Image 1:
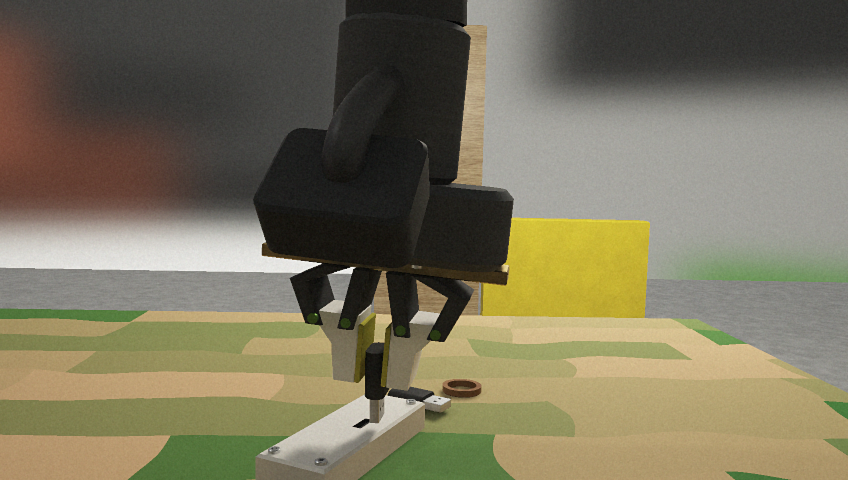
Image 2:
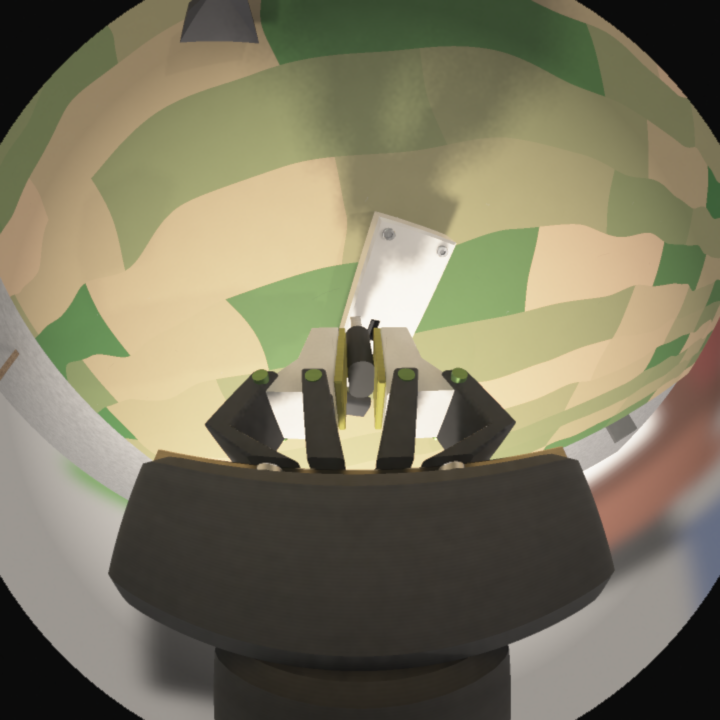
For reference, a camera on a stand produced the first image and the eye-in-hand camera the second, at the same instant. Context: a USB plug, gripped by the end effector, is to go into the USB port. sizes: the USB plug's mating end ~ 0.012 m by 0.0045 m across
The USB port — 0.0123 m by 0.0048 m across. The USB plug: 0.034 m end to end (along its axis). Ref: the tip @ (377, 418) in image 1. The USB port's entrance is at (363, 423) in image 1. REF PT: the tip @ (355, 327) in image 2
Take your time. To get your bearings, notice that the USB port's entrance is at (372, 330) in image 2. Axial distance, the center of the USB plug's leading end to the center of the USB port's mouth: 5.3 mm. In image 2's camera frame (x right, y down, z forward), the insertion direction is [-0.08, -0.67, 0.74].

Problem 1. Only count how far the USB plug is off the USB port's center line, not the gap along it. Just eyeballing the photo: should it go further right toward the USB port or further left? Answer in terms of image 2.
It should go further right.
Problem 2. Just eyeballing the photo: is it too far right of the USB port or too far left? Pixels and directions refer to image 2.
It's too far left.
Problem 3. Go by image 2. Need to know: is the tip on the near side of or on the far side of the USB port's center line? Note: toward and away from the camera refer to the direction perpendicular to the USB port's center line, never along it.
Near side
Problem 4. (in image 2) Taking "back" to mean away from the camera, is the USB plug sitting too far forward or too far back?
too far forward
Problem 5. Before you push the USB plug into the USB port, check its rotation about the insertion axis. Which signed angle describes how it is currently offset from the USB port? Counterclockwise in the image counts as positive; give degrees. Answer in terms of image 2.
+16.1°
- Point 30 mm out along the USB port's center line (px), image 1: (363, 361)
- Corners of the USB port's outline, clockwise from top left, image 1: (351, 426), (365, 418), (373, 420), (360, 428)
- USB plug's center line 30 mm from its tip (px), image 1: (377, 355)
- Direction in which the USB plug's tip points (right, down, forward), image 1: [-0.02, 0.99, 0.15]
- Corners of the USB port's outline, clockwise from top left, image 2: (371, 318), (380, 320), (372, 341), (363, 339)
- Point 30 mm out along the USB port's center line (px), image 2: (380, 375)
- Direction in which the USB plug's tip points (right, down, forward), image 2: [-0.07, -0.63, 0.77]
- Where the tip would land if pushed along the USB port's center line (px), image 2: (354, 321)
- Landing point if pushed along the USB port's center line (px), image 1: (376, 429)
